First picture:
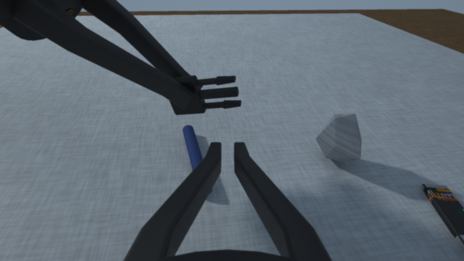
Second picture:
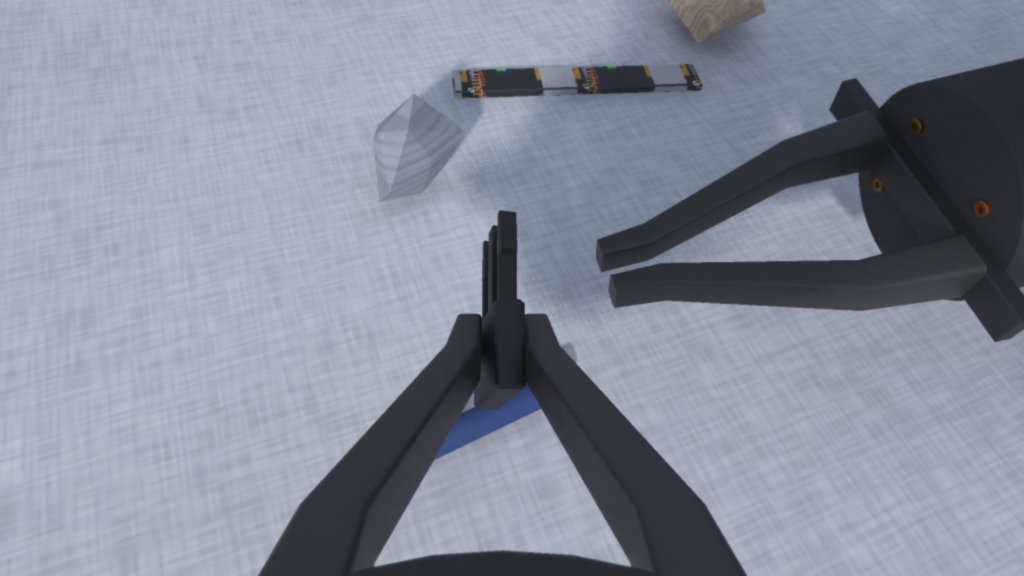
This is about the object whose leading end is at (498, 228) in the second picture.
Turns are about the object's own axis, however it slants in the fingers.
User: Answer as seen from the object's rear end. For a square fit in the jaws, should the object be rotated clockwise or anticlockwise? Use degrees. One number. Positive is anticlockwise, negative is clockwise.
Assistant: +14
